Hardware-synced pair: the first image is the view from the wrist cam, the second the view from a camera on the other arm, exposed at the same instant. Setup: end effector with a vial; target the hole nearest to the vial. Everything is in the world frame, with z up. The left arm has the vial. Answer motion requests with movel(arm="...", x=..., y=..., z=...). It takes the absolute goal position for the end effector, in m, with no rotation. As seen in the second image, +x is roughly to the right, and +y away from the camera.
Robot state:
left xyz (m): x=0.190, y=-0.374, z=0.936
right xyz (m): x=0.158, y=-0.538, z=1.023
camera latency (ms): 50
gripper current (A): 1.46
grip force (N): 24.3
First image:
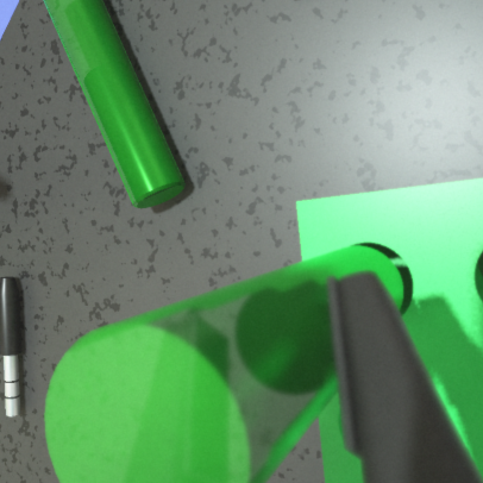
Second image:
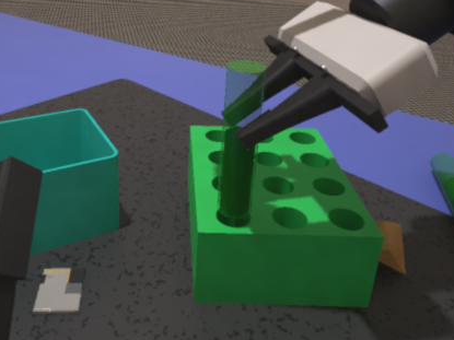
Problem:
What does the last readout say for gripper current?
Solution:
1.46 A

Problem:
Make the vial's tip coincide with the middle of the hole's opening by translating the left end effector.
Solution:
movel(arm="left", x=0.190, y=-0.373, z=0.930)
